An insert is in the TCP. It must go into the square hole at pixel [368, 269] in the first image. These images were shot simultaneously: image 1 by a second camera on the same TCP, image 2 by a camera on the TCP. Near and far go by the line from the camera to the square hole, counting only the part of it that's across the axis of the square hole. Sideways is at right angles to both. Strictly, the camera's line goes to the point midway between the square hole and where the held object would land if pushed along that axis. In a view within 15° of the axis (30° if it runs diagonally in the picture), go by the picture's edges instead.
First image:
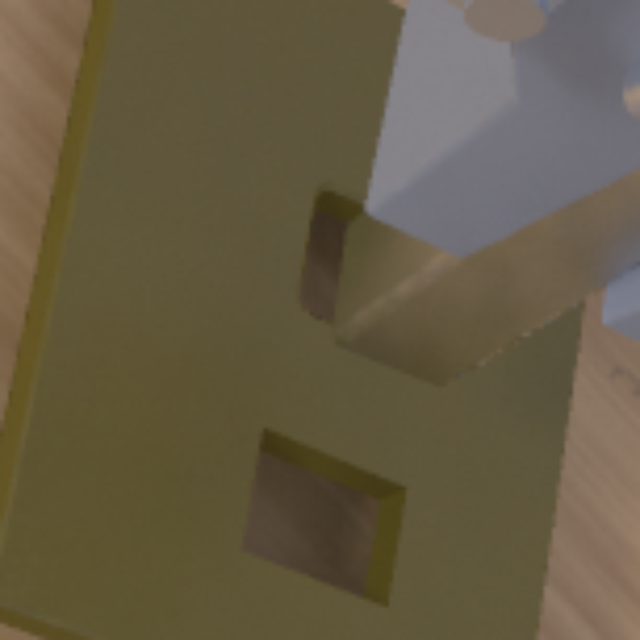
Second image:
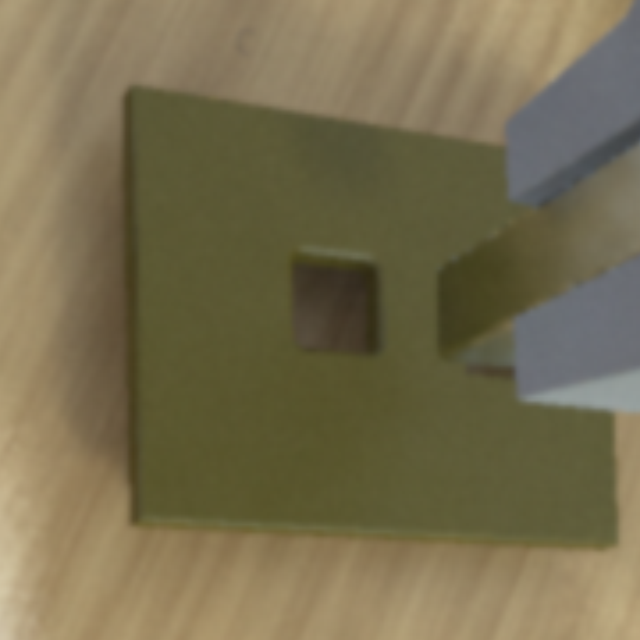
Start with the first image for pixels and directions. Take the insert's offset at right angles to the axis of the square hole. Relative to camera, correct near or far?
Far
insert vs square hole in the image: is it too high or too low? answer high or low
low
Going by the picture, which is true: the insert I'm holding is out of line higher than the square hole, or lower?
lower
